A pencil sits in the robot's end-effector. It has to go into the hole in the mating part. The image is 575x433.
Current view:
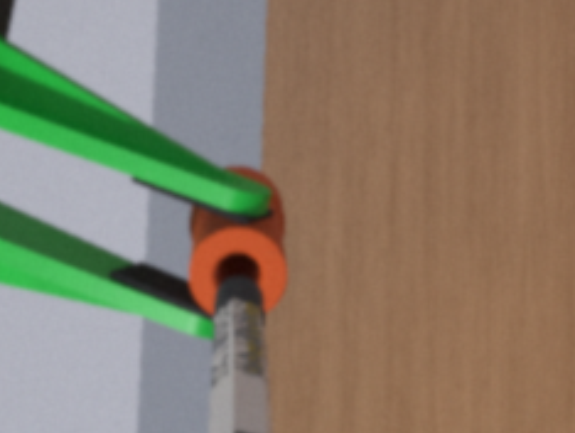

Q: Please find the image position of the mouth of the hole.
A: (238, 275)
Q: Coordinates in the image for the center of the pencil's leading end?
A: (239, 298)
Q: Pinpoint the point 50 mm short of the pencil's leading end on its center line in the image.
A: (240, 401)
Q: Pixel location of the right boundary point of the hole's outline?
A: (261, 274)
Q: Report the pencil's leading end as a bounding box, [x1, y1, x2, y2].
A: [219, 279, 258, 316]
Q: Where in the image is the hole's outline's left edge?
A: (215, 276)
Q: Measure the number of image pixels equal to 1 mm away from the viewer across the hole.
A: 4.3
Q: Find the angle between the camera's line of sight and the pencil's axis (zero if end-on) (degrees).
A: 19 degrees
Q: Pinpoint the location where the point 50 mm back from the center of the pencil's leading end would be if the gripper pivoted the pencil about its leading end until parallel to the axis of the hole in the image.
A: (241, 400)
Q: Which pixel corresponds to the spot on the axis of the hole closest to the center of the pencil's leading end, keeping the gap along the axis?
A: (239, 313)
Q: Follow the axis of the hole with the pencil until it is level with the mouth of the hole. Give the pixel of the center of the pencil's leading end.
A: (238, 261)
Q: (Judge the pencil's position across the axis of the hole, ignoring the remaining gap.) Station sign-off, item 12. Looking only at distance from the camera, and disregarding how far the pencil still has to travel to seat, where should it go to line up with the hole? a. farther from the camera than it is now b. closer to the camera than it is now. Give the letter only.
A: a
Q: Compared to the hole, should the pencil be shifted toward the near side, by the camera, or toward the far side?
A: Toward the far side, 3.1 mm.
